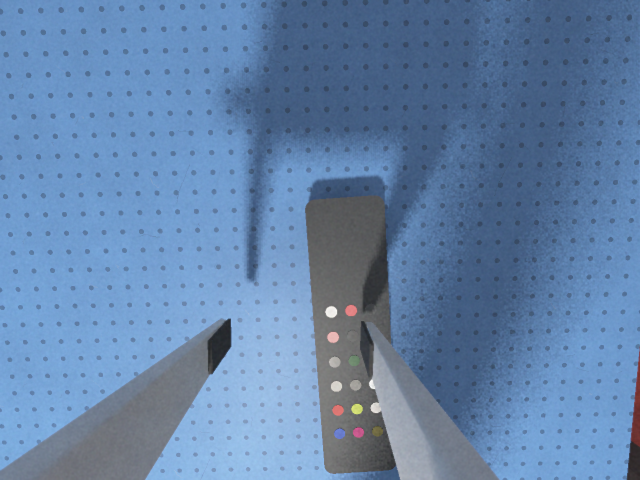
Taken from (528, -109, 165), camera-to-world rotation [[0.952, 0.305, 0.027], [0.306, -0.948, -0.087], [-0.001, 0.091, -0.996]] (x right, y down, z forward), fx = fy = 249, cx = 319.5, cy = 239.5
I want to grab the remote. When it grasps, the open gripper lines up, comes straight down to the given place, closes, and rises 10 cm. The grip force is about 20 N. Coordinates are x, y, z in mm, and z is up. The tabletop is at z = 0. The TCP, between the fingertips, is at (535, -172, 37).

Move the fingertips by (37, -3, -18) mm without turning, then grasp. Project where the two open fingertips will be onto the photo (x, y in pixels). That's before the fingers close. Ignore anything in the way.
(298, 340) and (411, 343)

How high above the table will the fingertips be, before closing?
19 mm

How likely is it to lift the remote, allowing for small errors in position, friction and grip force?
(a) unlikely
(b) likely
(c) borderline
c
